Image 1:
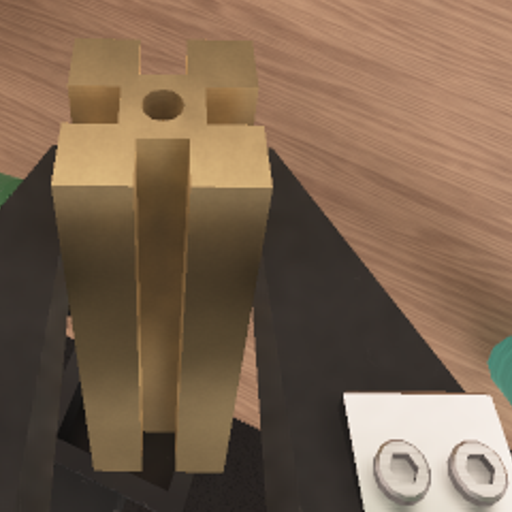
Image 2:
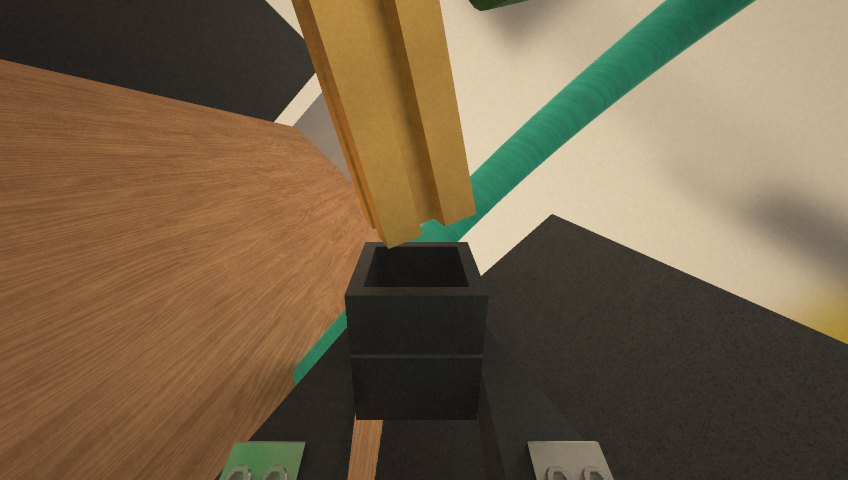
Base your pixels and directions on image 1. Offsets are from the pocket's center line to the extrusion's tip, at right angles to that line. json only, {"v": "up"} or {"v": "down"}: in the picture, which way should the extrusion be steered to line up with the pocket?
{"v": "up"}
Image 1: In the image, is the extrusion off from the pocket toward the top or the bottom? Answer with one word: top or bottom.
bottom
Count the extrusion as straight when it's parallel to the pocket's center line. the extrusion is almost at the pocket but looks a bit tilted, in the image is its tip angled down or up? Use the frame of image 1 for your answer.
its tip is angled down.
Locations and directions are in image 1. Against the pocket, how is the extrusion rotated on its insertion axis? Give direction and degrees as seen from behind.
Anticlockwise 21°
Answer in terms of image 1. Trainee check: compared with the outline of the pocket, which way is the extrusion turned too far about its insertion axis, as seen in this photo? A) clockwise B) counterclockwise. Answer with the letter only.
B
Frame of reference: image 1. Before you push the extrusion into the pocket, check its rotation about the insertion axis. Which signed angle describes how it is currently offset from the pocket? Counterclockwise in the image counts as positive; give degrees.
+21°
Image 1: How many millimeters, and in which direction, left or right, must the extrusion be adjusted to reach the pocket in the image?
6.6 mm, left
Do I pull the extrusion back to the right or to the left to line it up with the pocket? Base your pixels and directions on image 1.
left
